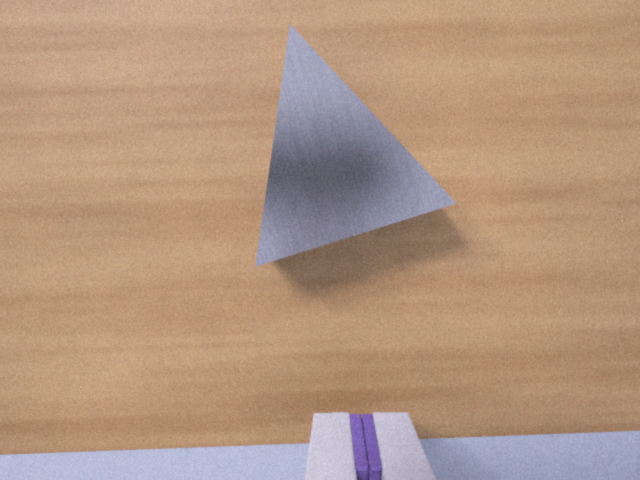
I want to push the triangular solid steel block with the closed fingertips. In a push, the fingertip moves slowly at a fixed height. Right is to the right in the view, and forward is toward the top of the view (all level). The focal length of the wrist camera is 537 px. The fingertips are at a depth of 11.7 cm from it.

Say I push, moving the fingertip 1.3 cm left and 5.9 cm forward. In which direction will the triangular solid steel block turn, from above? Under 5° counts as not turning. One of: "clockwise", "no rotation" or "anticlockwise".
clockwise

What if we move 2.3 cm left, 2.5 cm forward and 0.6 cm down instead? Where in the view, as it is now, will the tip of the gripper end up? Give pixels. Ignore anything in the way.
(256, 323)

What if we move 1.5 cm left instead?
(289, 443)

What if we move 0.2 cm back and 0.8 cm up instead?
(363, 473)
